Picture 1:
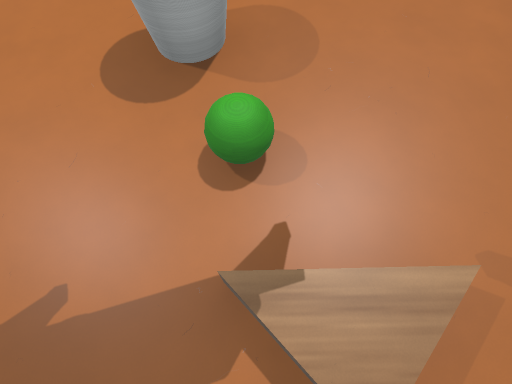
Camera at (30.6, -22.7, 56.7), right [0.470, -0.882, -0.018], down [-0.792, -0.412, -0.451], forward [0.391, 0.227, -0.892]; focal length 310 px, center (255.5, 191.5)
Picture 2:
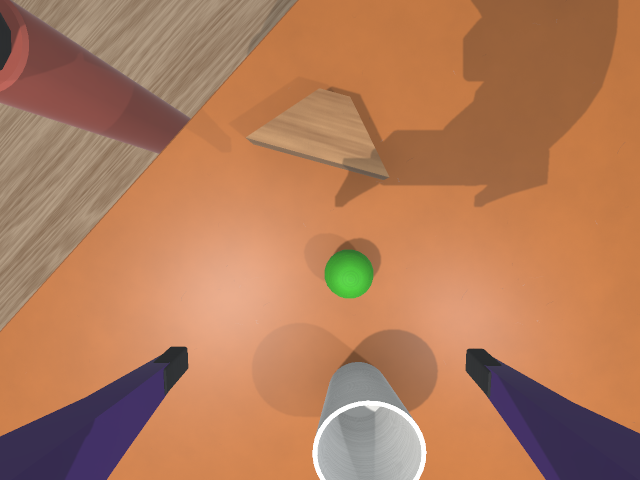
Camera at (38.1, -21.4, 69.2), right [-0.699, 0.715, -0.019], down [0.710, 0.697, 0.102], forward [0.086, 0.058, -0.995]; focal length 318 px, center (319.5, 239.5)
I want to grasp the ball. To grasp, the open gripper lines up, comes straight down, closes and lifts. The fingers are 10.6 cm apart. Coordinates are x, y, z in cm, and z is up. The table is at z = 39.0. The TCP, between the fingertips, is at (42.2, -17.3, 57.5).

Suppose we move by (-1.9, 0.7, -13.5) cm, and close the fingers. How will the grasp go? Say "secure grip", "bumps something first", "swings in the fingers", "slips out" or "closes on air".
closes on air
